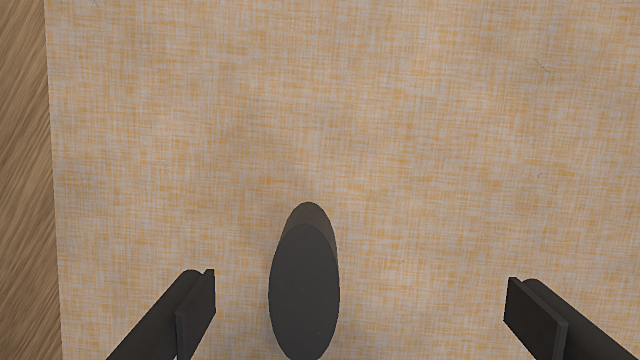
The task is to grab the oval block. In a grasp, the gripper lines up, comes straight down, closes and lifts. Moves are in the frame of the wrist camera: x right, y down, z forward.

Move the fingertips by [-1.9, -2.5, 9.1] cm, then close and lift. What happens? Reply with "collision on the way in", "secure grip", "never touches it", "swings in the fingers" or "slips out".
never touches it
